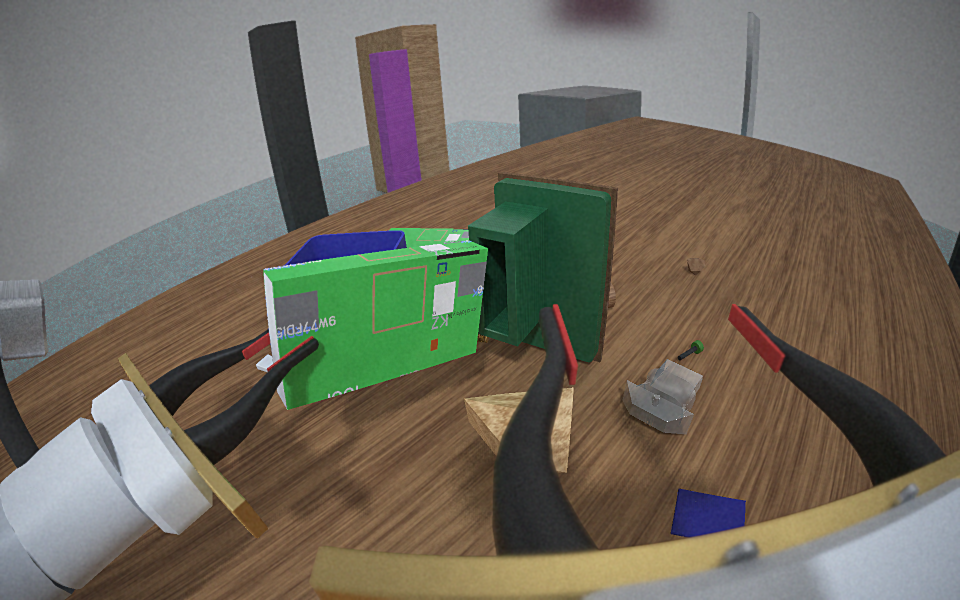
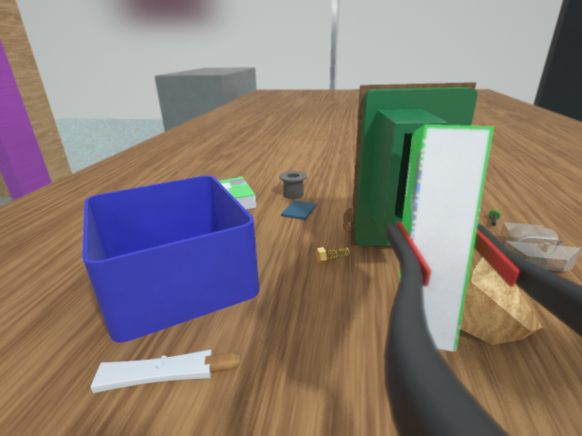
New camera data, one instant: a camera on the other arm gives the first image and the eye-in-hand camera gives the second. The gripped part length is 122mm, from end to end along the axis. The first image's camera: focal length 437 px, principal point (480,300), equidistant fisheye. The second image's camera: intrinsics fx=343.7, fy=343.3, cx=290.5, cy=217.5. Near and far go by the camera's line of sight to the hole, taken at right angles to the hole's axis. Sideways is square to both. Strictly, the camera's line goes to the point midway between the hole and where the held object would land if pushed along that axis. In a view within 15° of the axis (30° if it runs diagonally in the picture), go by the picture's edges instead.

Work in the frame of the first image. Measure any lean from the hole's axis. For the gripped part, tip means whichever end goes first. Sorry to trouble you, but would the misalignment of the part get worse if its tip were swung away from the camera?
No

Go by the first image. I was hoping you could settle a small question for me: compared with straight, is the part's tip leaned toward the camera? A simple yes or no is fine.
Yes

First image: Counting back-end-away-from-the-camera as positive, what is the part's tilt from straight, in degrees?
2 degrees

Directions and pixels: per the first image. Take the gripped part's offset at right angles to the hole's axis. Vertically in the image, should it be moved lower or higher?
Lower

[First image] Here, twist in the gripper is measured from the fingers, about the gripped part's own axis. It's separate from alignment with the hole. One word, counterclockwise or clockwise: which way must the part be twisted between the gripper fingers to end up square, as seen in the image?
counterclockwise

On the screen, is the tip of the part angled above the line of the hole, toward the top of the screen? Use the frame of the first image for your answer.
No

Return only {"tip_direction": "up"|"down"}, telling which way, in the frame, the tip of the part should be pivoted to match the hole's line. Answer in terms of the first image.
{"tip_direction": "up"}

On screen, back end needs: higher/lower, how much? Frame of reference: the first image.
Lower, 22°
